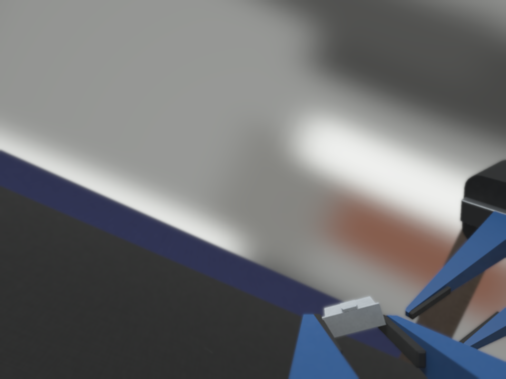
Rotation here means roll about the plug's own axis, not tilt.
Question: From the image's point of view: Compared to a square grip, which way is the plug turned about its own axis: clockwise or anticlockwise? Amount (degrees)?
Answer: 17° anticlockwise

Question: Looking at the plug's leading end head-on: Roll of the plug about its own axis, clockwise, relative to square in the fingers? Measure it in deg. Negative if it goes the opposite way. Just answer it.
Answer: 17
